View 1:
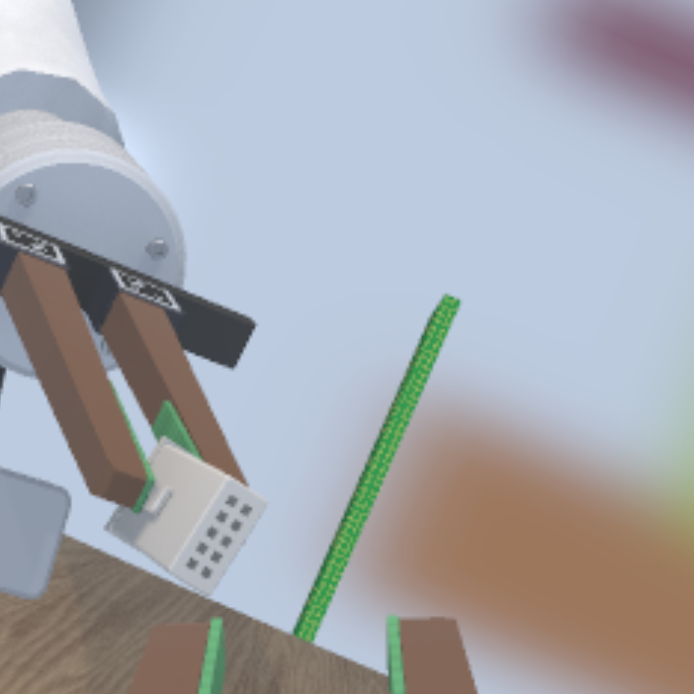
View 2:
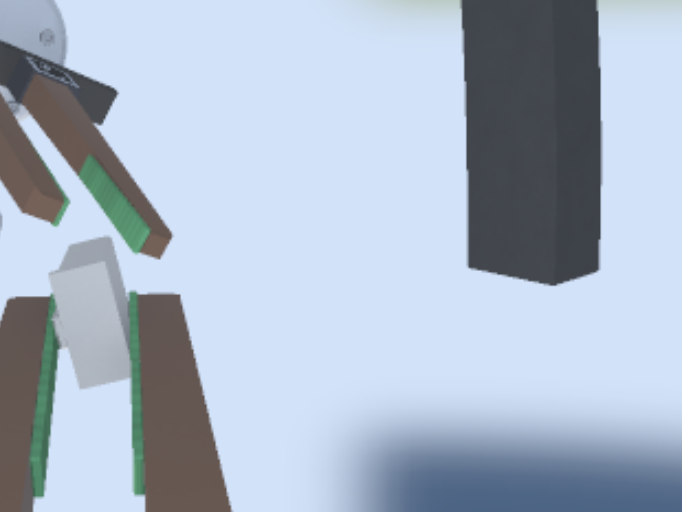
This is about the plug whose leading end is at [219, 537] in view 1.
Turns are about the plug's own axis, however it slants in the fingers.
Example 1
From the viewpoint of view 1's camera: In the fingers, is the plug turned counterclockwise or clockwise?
Clockwise
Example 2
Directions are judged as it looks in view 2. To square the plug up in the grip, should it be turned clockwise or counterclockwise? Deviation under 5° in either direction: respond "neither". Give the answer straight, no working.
Clockwise
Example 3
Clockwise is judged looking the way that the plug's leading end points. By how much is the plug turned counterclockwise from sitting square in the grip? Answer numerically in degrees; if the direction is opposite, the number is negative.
13
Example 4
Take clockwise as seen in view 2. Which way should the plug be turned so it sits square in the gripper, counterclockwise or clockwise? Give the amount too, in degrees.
Clockwise, 13°
